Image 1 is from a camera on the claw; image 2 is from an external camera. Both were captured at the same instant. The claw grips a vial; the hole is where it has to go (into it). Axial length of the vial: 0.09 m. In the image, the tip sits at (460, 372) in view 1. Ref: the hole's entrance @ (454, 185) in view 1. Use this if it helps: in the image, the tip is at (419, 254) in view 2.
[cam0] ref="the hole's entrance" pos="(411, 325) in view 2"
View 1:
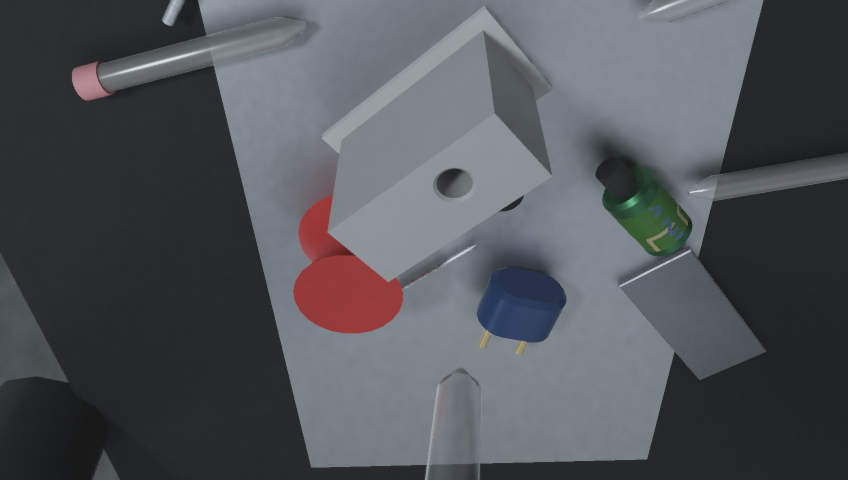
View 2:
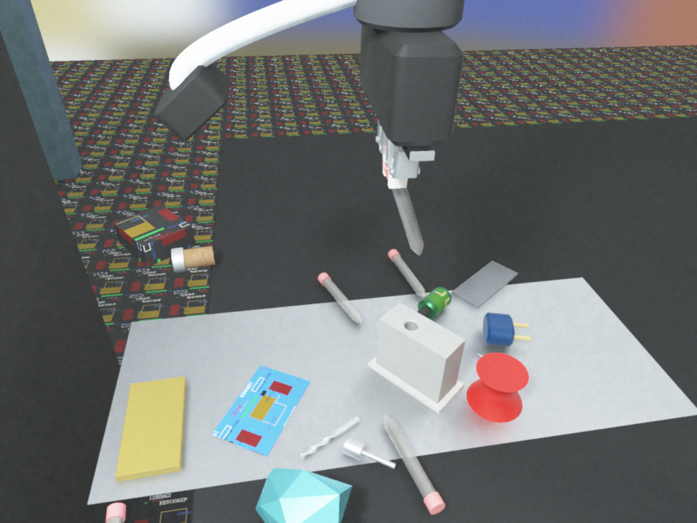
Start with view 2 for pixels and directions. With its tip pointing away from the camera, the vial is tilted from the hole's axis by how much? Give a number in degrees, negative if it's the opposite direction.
11
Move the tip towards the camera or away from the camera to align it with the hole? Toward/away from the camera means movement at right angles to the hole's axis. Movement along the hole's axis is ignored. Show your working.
View 2: tip at (419, 254), hole at (411, 325)
View 1: tip at (460, 372), hole at (454, 185)
Let g be the gap along the axis, d the offset away from view 2's camera, and s the offset to the right in view 2
s ≈ -0.3 mm
In view 2 it looks 57.7 mm out along the axis: 0.73 g + 0.68 d = 57.7
In view 1 it looks -0.9 mm across the axis (right is positive): 0.93 d - 0.37 s = -0.9
Solving: g = 80.1 mm, d = -1.1 mm
=> Away
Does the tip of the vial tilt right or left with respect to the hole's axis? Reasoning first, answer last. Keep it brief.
Tip at (419, 254)
50 mm back along its center line: (405, 207)
If it were straight, that would be at (426, 200)
The difference has a component of 19.8 px left
At about 1.34 px/mm, that's 19.8 / 1.34 = 14.8 mm
Its back end leans asin(14.8 / 50) = 17° that way, so its tip points right
=> Right
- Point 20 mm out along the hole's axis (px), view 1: (456, 223)
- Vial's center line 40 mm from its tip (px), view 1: (452, 474)
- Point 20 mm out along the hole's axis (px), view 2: (413, 308)
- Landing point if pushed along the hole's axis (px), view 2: (410, 325)
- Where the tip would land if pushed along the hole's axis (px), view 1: (451, 184)
